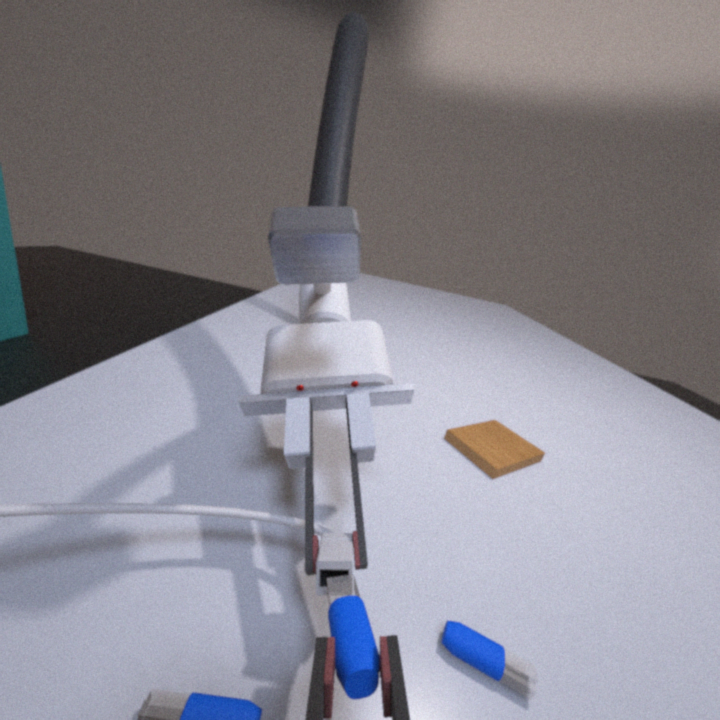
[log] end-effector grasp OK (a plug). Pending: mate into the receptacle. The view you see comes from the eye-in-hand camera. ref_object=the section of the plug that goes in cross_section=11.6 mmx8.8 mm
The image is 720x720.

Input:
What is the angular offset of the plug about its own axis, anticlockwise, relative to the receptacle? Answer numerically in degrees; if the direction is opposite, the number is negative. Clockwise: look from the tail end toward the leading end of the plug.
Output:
1
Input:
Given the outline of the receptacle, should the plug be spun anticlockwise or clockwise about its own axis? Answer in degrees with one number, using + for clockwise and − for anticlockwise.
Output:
1
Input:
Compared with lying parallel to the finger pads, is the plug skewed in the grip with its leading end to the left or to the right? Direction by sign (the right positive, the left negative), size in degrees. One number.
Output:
-11
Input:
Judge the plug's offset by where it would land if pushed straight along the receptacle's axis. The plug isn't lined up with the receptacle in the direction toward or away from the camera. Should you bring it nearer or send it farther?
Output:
Nearer
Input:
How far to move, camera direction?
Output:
1 mm toward the camera.
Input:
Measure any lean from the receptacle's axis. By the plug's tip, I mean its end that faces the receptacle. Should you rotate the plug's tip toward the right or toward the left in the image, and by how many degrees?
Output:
Toward the right, 11°
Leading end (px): (340, 583)
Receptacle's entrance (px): (334, 578)
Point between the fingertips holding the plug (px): (357, 652)
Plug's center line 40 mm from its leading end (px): (359, 672)
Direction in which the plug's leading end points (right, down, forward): [-0.21, -0.02, 0.98]
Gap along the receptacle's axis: 1 mm
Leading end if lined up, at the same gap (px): (334, 580)
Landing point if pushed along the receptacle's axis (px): (340, 581)
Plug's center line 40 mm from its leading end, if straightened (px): (334, 674)
